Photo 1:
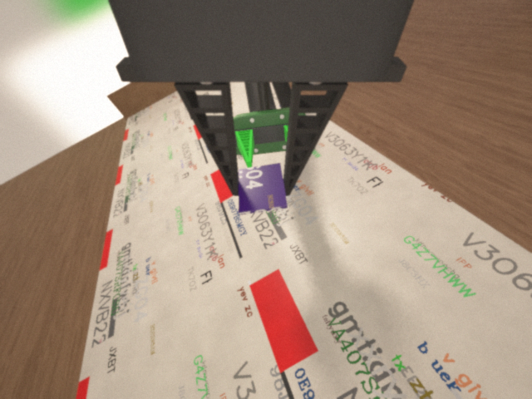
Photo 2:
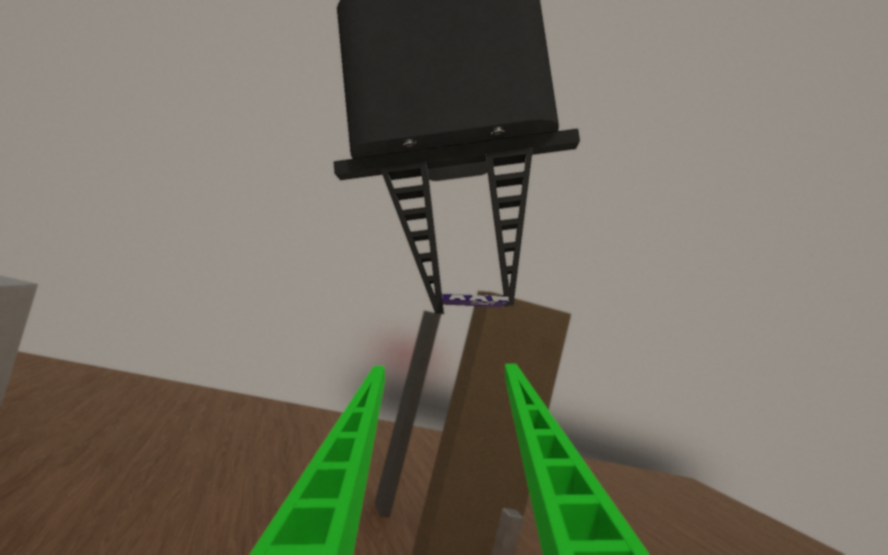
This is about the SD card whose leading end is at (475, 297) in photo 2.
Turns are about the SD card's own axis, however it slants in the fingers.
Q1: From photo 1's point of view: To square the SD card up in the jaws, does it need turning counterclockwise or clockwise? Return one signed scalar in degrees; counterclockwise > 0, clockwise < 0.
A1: -9
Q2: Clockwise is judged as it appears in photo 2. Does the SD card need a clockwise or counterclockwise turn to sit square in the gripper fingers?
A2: counterclockwise
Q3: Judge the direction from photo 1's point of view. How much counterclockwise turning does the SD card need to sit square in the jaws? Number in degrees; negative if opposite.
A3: -9
